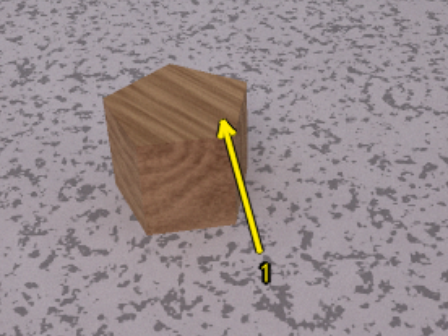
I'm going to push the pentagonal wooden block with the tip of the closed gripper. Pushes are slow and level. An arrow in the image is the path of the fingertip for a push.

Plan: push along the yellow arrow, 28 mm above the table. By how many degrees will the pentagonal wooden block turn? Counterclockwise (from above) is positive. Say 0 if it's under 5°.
45
